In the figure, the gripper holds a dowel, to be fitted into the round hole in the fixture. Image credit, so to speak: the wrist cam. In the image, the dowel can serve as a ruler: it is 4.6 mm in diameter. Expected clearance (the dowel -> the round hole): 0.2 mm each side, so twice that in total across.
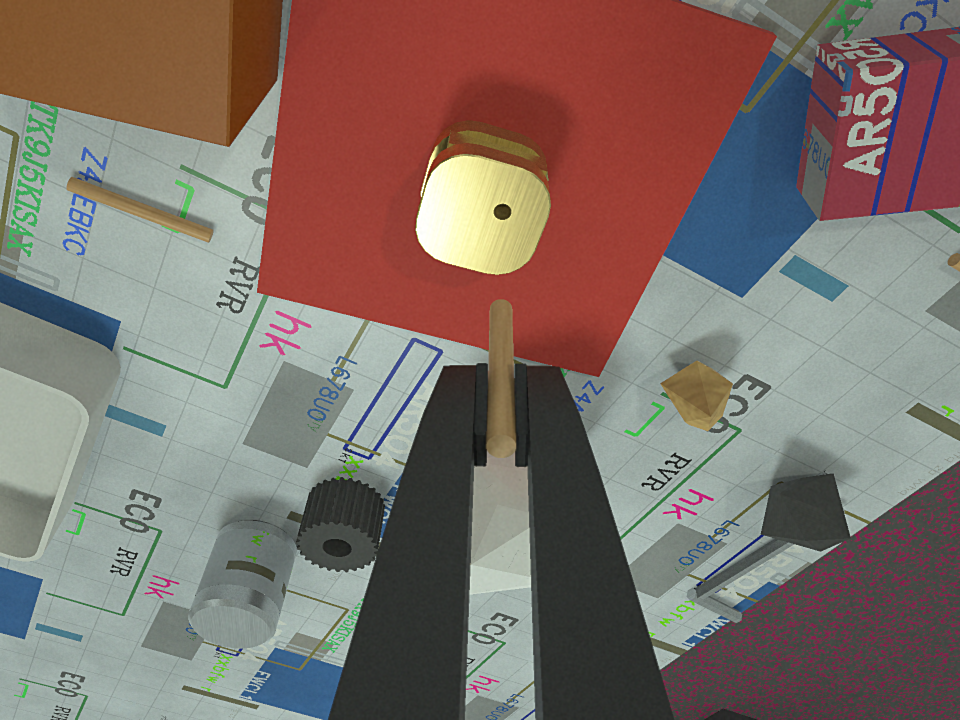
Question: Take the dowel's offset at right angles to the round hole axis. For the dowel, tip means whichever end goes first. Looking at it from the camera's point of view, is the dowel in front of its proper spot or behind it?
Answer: front

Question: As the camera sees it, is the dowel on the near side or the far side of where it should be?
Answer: the near side

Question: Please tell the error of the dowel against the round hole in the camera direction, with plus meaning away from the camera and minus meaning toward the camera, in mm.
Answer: -10.2 mm

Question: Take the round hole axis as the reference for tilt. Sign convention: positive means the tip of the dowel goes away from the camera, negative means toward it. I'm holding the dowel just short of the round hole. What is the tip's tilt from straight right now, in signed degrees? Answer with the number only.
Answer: 7

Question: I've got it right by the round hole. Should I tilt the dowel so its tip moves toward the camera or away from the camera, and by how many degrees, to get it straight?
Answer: Tip toward the camera, 7°

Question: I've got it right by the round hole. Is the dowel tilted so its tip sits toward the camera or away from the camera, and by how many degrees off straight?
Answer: Tip away from the camera, 7°
